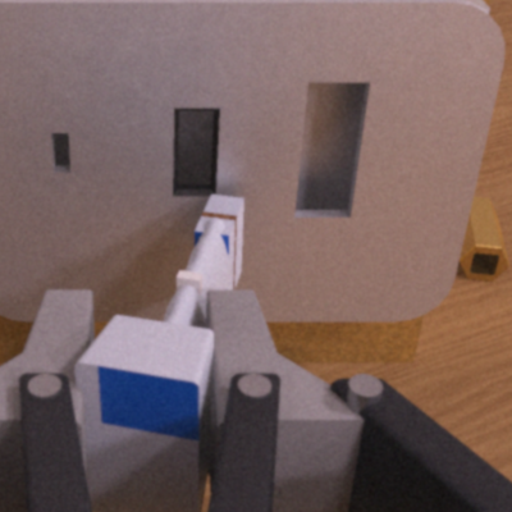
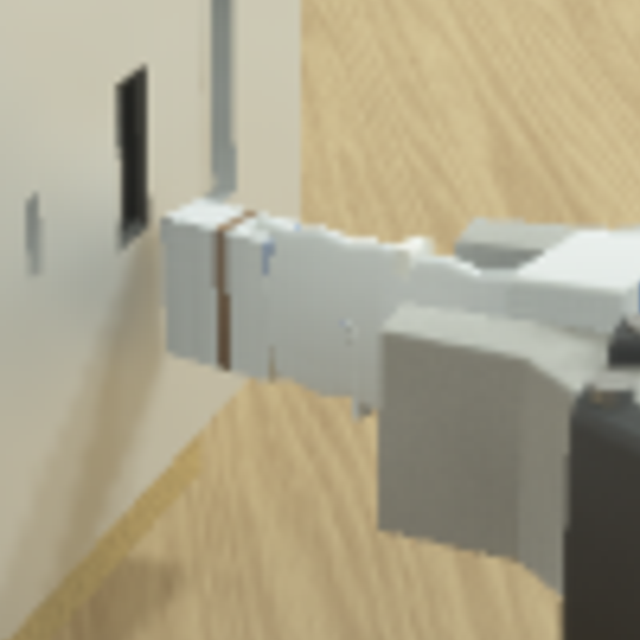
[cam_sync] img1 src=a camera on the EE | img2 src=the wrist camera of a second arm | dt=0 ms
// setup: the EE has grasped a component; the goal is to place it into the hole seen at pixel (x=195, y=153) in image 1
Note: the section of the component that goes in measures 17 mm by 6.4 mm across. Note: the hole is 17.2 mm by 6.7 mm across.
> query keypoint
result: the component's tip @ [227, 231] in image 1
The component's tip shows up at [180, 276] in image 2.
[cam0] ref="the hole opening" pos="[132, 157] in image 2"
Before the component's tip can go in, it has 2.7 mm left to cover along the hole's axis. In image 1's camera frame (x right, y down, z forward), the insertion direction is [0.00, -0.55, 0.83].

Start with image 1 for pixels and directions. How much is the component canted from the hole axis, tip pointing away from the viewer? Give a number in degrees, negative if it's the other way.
3
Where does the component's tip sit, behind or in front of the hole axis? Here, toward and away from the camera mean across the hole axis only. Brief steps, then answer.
Image 1: tip at [227, 231], hole at [195, 153]
Image 2: tip at [180, 276], hole at [132, 157]
Let g be the gap along the axis, d the offset away from image 1's camera, and s the offset to the right in image 1
s ≈ 4.5 mm
In image 1 it looks 16.0 mm out along the axis: 0.47 g + 0.88 d - 0.02 s = 16.0
In image 2 it looks 6.9 mm out along the axis: 0.93 g + 0.18 d + 0.33 s = 6.9
Solving: g = 2.5 mm, d = 16.9 mm
Answer: behind
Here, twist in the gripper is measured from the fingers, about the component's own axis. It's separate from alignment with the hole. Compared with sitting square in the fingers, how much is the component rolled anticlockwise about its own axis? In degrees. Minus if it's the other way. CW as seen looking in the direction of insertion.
1
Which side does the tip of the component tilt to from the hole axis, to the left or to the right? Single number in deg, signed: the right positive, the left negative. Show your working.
Tip at [227, 231]
50 mm back along its center line: [161, 396]
If it were straight, that would be at [250, 408]
The difference has a component of 87.7 px to the left
At about 6.48 px/mm, that's 87.7 / 6.48 = 13.5 mm
Its rear end leans asin(13.5 / 50) = 16° that way, so its tip points to the right
Answer: 16
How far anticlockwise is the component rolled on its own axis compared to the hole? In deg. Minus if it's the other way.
1
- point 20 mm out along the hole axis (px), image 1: [200, 207]
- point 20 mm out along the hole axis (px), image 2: [304, 178]
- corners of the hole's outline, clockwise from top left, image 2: [118, 91], [142, 74], [145, 221], [122, 241]
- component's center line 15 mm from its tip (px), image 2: [287, 303]
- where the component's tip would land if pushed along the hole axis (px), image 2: [158, 273]
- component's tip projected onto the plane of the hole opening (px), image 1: [226, 224]
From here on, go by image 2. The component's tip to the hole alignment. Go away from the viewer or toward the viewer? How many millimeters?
12.2 mm toward
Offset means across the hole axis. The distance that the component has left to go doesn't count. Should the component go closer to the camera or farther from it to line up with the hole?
Closer
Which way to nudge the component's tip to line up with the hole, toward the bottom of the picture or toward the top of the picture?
up
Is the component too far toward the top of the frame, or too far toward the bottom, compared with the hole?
Too far toward the bottom
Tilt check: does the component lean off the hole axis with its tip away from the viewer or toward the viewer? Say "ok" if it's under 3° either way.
away
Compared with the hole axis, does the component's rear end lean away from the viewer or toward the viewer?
toward
